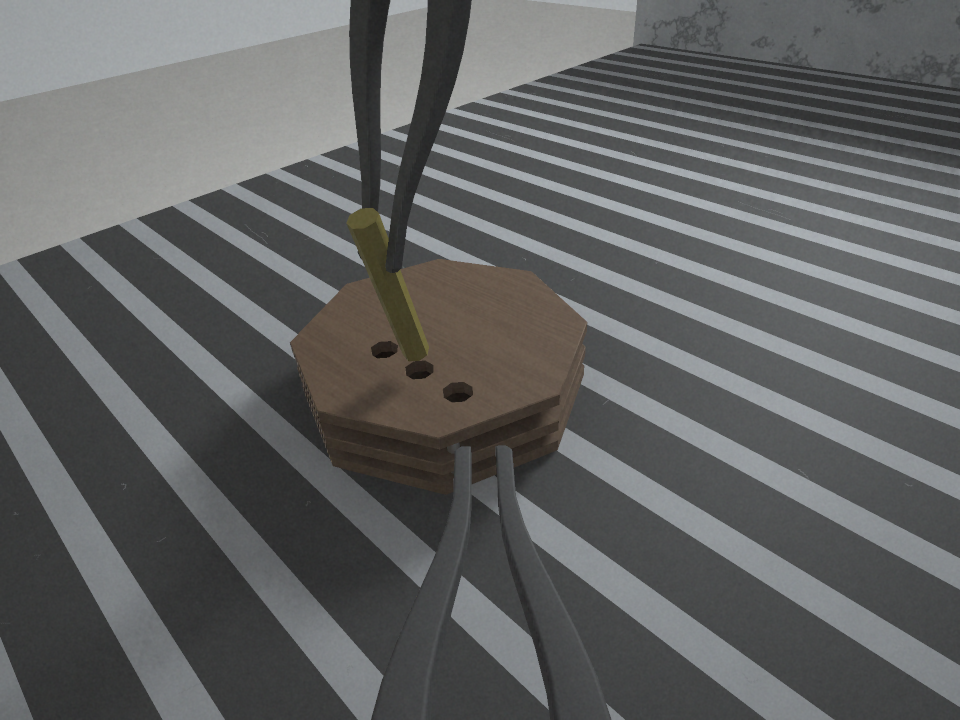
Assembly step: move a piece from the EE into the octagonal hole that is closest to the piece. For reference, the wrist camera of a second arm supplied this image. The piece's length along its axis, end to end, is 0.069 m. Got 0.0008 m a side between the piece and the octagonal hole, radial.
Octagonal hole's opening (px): [419, 369]
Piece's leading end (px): [416, 351]
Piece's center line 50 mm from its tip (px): [379, 260]
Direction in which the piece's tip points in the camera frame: [0.18, 0.62, 0.76]
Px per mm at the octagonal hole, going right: 2.4
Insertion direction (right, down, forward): [0.05, 0.78, 0.62]
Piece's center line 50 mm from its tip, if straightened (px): [400, 241]
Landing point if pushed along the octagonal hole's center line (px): [418, 366]
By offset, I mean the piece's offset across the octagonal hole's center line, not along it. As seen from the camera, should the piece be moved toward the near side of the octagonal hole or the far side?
near
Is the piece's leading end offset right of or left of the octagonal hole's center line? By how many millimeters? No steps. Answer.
Left, 0.2 mm
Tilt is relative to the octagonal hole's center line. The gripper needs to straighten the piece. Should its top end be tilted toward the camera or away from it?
away
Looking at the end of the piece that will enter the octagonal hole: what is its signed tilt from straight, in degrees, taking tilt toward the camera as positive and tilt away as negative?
-11°
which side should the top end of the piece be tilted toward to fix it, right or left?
right
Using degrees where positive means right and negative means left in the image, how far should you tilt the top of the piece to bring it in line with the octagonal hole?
9°
